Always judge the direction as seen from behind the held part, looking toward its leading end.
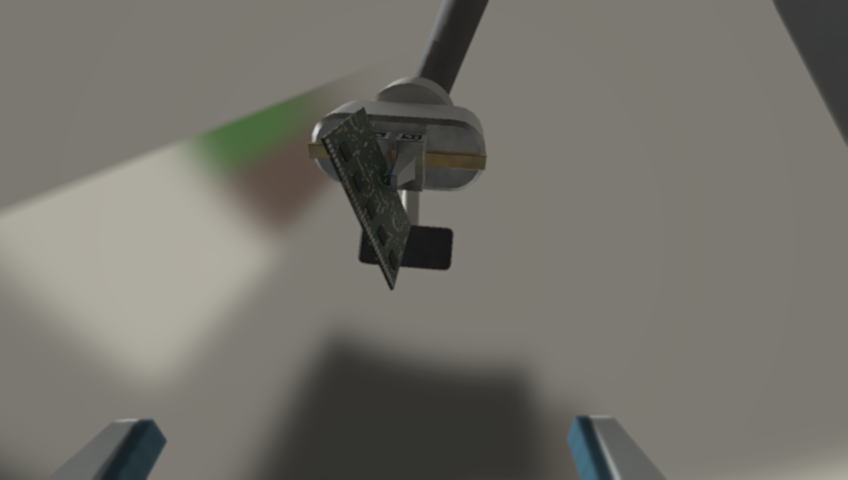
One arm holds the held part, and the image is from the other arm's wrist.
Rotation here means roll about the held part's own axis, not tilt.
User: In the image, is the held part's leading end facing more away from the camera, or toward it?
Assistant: toward
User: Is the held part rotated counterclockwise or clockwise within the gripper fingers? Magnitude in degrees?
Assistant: clockwise, 22°
